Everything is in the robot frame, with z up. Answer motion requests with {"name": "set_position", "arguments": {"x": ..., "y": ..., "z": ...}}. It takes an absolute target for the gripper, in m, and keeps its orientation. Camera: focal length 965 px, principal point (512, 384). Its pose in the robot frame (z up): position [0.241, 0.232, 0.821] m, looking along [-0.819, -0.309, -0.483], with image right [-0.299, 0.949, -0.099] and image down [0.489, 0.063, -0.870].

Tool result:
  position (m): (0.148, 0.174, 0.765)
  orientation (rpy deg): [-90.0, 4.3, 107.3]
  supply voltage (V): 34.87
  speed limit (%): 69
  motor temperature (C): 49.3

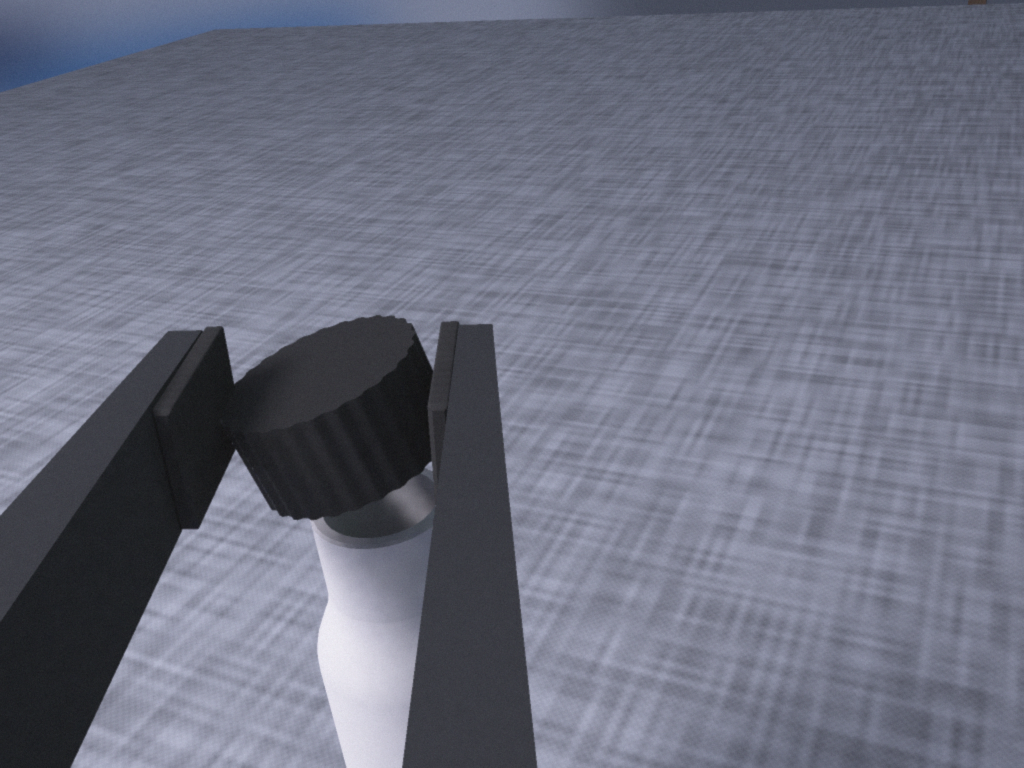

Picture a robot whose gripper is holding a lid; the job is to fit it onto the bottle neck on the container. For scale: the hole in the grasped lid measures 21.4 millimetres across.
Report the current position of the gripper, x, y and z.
(0.148, 0.174, 0.765)
